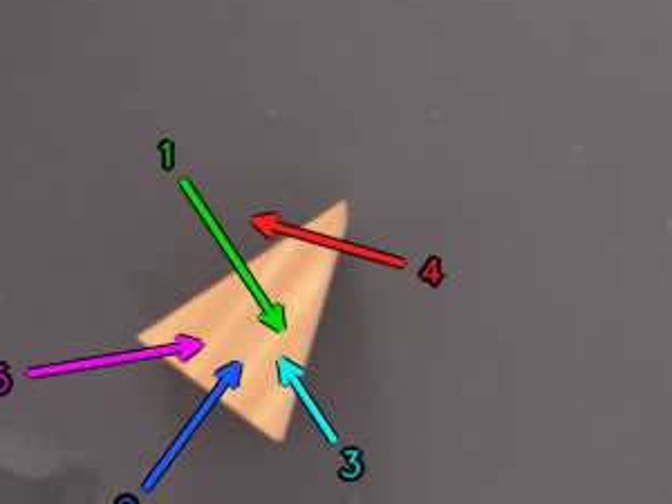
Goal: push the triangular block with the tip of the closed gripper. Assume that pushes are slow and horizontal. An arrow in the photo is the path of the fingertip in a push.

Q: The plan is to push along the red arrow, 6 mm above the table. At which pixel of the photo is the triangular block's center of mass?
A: [257, 331]

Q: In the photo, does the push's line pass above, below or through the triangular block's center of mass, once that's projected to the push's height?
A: Above it

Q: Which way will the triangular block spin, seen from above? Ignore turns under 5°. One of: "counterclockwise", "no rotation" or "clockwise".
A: counterclockwise
